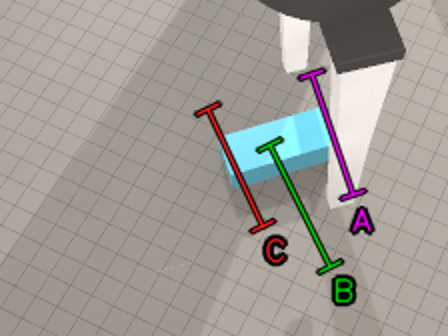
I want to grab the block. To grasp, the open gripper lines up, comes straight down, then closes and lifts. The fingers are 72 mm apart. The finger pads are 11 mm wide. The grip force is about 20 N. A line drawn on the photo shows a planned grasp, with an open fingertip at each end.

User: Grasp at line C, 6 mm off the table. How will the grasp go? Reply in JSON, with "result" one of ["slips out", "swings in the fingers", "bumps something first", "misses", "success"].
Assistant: {"result": "success"}
